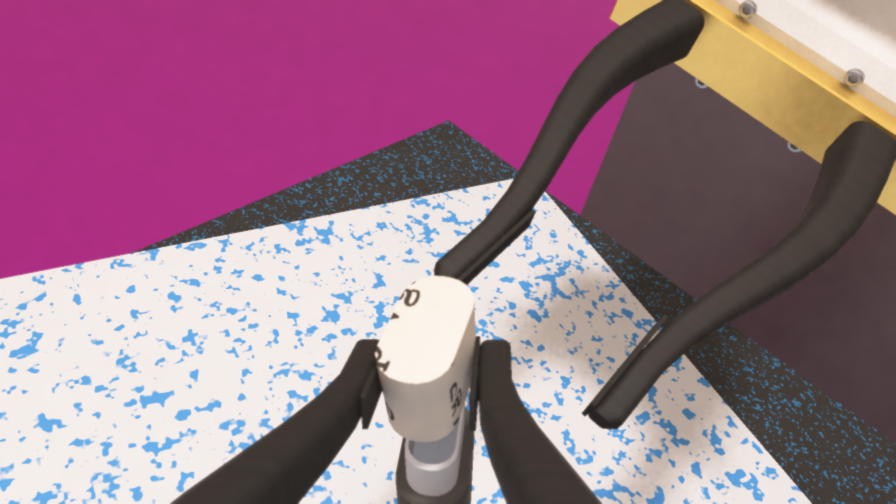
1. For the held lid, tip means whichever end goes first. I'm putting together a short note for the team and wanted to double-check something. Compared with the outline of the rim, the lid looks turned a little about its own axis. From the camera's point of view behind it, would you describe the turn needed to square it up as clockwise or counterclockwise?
Counterclockwise
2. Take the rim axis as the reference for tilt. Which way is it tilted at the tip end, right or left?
right
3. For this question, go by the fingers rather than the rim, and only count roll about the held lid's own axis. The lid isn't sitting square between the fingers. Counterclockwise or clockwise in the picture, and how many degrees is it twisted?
Clockwise, 14°
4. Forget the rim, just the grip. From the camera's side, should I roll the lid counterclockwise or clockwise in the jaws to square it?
counterclockwise
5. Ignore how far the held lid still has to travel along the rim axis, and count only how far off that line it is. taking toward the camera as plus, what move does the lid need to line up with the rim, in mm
+2.3 mm
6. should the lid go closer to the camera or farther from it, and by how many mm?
closer to the camera, 2.3 mm
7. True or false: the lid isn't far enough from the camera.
False
